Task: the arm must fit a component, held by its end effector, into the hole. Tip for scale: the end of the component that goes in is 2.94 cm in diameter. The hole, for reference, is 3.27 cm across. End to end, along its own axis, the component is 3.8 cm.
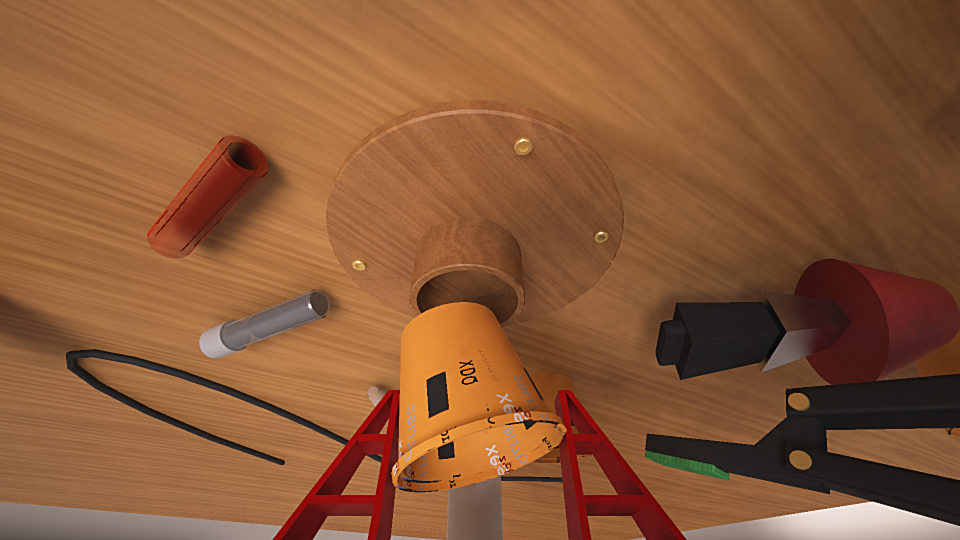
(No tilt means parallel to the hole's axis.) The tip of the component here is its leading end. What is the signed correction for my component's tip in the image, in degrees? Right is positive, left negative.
15°
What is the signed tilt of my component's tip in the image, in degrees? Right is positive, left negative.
-15°
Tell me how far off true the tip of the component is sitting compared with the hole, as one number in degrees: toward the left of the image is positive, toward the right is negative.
15°
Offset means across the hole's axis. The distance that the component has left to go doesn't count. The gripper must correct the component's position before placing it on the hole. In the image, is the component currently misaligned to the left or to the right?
To the left
